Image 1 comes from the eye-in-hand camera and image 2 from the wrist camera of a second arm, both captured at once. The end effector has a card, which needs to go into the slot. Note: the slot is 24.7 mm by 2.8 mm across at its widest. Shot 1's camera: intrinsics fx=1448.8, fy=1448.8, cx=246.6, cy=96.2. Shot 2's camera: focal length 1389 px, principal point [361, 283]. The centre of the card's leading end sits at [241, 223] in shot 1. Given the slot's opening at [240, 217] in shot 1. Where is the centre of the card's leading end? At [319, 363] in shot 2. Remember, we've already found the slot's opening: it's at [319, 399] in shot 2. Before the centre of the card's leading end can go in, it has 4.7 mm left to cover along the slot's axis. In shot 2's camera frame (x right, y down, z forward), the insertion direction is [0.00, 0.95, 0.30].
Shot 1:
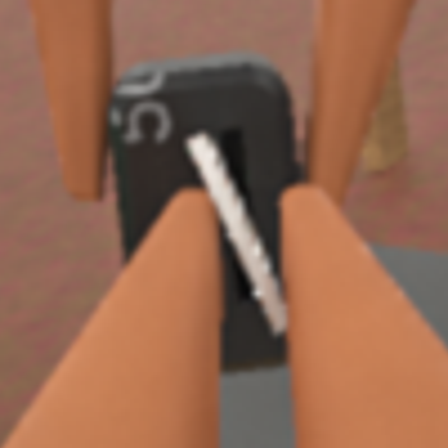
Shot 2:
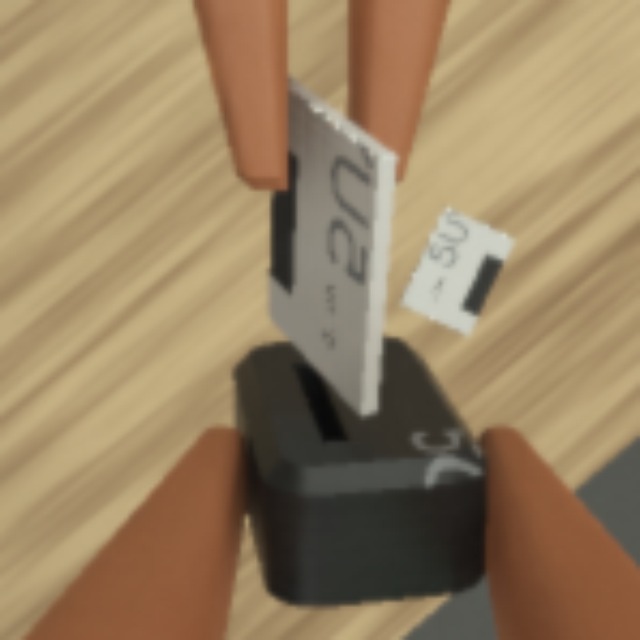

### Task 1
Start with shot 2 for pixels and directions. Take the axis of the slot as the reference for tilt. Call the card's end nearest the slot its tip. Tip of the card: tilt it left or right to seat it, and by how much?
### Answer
Right by 3°
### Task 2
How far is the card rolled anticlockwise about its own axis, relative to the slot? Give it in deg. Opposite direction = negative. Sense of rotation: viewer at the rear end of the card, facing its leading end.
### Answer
19
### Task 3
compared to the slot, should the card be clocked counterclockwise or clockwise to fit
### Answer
clockwise
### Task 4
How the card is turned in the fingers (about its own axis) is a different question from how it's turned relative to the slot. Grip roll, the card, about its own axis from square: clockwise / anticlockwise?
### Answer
anticlockwise
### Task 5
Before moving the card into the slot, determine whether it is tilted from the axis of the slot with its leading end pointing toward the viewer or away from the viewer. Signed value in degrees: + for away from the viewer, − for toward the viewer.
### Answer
11
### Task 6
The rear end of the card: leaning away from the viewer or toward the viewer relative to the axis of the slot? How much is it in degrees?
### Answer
toward, 11 degrees
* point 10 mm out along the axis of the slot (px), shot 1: [243, 235]
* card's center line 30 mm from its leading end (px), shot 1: [240, 233]
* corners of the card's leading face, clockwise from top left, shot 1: [197, 145], [211, 139], [286, 300], [272, 307]
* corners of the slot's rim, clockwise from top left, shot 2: [293, 363], [315, 362], [348, 439], [324, 441]
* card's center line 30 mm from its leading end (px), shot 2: [331, 131]
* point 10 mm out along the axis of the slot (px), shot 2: [318, 320]
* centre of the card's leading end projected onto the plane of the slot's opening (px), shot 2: [320, 400]
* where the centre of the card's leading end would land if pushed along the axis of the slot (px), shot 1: [240, 214]
